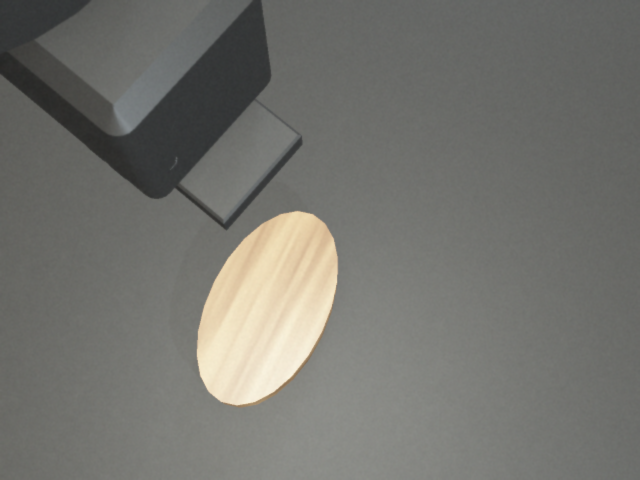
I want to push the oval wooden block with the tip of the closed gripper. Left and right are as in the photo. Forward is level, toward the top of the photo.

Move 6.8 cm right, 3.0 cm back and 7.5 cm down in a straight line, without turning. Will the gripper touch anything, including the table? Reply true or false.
false
